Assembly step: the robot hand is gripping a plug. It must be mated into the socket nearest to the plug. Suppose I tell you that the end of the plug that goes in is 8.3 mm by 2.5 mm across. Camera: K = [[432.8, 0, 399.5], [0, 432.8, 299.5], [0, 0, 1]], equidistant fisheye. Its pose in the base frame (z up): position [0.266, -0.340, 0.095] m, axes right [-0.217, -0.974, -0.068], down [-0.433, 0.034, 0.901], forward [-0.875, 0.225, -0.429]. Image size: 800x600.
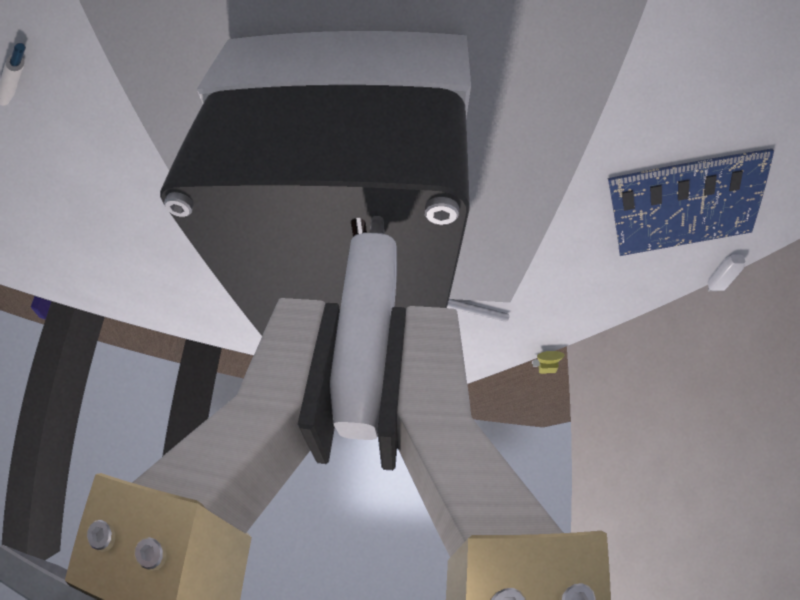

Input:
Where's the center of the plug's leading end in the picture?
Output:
(378, 228)

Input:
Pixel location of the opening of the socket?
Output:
(359, 230)

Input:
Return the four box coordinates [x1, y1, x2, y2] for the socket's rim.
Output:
[350, 218, 367, 242]

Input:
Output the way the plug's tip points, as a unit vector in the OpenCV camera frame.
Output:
[0.06, -0.85, 0.53]

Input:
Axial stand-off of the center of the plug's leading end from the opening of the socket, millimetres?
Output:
1 mm

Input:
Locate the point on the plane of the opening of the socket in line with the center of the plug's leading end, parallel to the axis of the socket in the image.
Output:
(378, 225)

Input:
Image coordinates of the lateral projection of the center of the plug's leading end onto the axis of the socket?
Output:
(358, 234)

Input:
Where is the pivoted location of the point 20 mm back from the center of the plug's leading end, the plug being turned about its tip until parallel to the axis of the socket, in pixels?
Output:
(368, 319)

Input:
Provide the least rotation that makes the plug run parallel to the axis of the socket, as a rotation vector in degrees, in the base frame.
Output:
[-2, -6, 0]

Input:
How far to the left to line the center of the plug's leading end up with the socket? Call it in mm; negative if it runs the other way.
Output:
4

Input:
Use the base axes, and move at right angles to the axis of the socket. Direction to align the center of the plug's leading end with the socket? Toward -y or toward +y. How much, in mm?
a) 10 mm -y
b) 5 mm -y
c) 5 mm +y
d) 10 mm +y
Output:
c

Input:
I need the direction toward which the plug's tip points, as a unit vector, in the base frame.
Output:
[-0.11, 0.03, -0.99]

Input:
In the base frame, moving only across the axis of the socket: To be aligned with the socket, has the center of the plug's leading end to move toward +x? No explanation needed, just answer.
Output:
no

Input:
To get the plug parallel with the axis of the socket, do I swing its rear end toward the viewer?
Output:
no

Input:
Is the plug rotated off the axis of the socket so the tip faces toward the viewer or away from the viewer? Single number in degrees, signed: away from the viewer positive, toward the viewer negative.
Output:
6

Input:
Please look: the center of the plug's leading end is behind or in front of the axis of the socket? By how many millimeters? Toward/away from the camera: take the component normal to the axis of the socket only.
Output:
3 mm in front

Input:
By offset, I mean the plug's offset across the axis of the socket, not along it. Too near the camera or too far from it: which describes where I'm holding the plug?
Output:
Too near the camera.

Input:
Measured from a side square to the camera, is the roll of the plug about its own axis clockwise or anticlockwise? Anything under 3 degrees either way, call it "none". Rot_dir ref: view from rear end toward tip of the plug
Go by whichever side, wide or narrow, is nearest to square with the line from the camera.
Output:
anticlockwise
